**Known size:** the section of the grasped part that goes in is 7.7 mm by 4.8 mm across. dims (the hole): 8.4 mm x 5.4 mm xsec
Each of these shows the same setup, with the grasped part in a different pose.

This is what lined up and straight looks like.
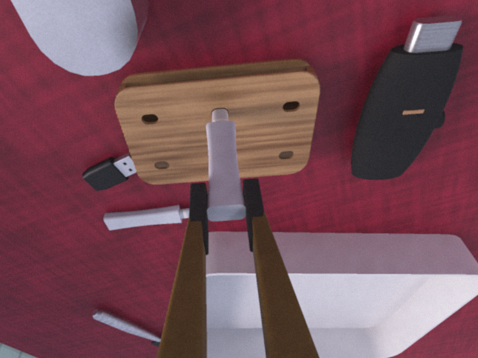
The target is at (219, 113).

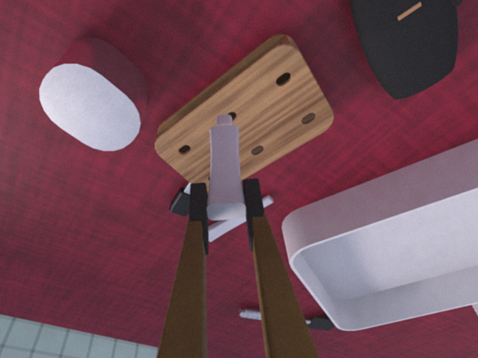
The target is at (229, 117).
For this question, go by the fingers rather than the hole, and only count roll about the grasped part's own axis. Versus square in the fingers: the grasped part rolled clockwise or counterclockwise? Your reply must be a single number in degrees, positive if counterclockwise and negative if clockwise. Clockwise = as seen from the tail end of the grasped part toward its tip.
2
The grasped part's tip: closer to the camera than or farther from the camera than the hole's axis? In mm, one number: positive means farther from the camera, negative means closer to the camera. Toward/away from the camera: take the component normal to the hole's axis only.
-12.0
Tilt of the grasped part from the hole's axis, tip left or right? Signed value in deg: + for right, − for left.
1
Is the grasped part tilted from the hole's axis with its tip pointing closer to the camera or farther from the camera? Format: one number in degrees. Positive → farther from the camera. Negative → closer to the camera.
3
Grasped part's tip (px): (224, 118)
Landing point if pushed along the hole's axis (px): (222, 98)

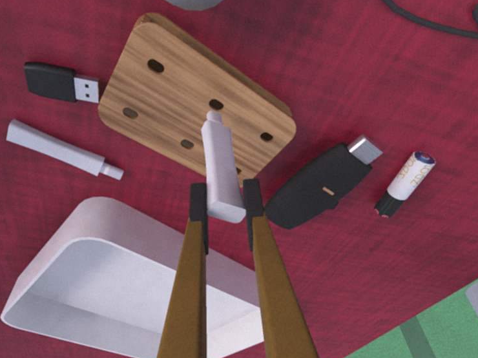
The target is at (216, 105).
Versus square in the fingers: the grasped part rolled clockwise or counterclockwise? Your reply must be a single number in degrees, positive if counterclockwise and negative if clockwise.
-30
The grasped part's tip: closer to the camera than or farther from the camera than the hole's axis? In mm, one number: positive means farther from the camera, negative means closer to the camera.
-0.4
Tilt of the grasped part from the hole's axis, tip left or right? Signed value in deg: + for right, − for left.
-2
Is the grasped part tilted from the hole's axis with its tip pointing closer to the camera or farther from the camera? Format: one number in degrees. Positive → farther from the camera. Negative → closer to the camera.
1
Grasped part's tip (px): (214, 115)
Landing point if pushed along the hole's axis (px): (213, 104)
